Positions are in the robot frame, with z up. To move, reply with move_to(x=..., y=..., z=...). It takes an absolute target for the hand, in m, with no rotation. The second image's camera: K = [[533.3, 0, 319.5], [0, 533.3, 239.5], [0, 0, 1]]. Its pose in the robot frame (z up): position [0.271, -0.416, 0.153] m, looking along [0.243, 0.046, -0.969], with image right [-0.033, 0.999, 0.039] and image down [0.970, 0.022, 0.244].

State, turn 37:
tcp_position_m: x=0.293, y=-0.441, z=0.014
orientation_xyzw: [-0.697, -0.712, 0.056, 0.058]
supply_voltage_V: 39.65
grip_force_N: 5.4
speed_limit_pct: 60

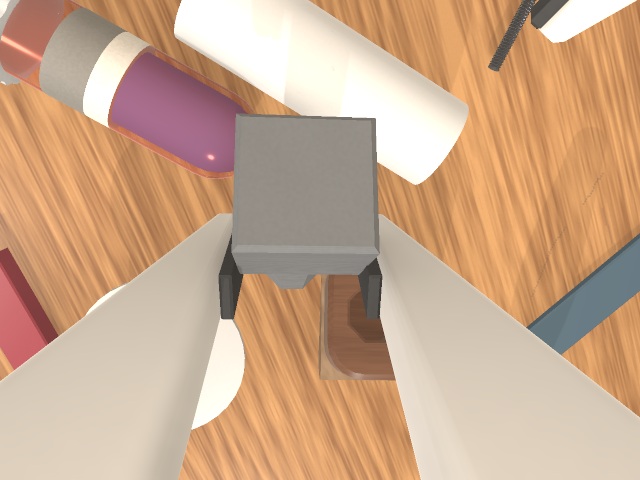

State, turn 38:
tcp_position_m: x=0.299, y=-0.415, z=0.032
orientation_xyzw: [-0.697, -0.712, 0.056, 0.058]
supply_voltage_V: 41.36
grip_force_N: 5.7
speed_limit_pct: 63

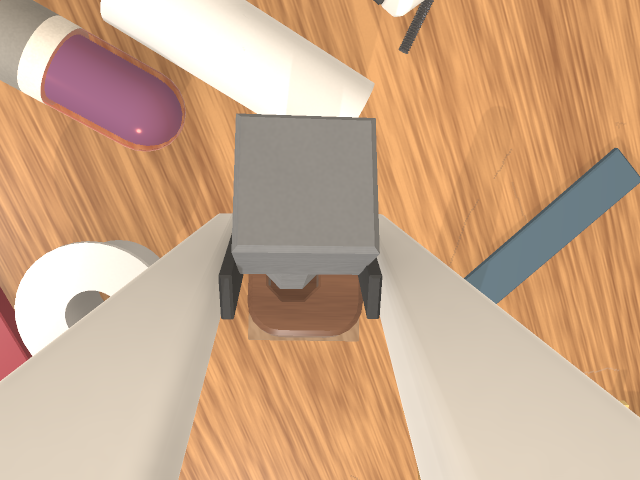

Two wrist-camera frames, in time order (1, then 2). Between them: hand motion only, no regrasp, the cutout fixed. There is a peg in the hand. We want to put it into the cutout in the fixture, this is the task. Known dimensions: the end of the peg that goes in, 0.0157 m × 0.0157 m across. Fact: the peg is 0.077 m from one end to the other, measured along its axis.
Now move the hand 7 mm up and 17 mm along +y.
move_to(x=0.299, y=-0.398, z=0.039)
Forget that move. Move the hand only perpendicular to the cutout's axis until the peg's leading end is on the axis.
move_to(x=0.300, y=-0.414, z=0.032)
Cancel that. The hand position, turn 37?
x=0.293, y=-0.441, z=0.014
